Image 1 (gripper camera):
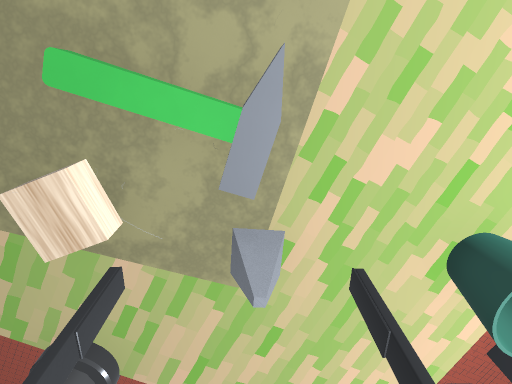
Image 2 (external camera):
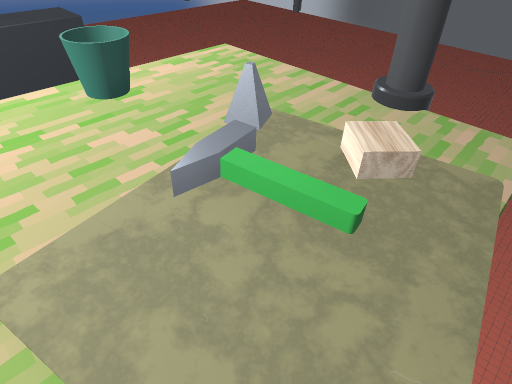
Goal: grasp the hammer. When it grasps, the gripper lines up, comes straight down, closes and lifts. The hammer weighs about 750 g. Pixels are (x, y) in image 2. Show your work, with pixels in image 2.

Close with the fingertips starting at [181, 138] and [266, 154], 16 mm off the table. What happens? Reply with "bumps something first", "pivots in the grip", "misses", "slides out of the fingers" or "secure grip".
Way in: clear.
The fingers overlap it by 15 mm from their tips.
Width at the pads: 34 mm
Once gripped, the pads press on it about 10° from head-on.
Weight: about 750 g
Center of mass: [224, 154], 15 mm horizontally from the middle of where it's gripped
The pads can hold that.
Answer: secure grip
